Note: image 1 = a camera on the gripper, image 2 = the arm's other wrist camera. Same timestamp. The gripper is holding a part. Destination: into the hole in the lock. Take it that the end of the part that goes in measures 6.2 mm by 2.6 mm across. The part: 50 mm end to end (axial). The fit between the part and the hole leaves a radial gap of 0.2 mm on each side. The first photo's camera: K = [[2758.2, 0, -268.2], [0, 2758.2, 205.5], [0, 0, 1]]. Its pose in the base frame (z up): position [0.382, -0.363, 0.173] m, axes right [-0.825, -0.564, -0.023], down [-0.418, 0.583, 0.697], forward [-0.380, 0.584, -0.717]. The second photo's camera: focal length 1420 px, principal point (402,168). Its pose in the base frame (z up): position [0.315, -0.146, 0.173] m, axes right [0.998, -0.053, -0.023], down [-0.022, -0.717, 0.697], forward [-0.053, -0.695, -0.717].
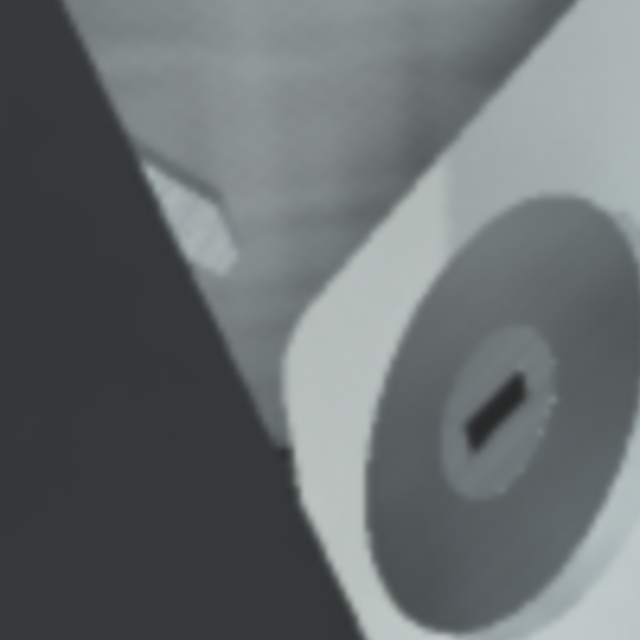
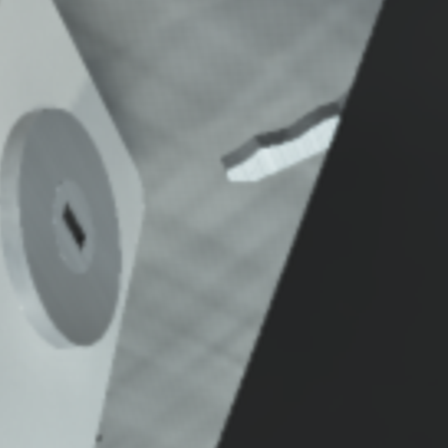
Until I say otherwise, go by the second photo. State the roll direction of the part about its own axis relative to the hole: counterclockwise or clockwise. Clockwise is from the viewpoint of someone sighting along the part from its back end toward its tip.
Counterclockwise

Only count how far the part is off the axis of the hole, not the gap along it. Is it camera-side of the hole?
No.

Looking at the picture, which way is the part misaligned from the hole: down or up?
Up

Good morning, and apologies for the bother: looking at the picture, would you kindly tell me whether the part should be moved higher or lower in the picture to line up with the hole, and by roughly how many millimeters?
Lower, by 4 mm

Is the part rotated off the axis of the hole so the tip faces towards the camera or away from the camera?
Towards

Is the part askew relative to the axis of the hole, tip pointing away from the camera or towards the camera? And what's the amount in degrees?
Towards, 15.0 deg

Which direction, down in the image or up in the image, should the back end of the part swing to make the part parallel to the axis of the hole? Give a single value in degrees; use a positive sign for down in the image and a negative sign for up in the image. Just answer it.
16.0

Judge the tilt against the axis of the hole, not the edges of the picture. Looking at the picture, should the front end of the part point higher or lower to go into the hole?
higher
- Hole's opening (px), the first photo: (496,411)
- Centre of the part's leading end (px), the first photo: (232,257)
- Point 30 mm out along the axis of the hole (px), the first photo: (105,276)
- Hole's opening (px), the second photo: (73,226)
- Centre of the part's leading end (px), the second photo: (225,169)
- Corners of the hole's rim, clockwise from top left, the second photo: (66,200), (85,235), (81,252), (61,217)
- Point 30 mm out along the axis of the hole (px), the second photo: (299,193)
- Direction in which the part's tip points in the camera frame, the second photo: [-0.91, 0.42, -0.08]
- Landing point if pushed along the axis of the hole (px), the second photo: (82,191)
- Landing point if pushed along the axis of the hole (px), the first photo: (478,344)

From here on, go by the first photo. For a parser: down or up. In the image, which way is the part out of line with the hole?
up

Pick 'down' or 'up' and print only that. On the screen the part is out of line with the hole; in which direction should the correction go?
down

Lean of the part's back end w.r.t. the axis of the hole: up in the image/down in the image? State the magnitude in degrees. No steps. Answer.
Up, 12.3 deg

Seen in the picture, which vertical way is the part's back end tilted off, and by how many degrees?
Up, 12.3°
